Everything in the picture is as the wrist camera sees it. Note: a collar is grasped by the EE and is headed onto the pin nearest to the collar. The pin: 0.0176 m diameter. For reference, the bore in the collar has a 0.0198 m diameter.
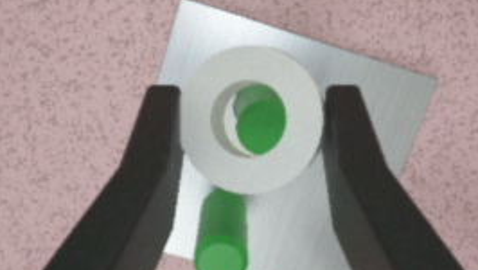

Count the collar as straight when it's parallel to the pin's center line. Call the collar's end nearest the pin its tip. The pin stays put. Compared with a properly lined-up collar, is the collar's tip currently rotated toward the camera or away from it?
The tip is rotated 18.6° away from the camera.
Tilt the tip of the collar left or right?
Left
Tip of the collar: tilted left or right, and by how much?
Right by 11.2°
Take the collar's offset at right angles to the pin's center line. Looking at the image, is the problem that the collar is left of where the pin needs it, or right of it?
It's left of it.
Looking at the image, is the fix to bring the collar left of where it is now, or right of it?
The fix is to bring it right.
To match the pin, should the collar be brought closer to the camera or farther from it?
Farther
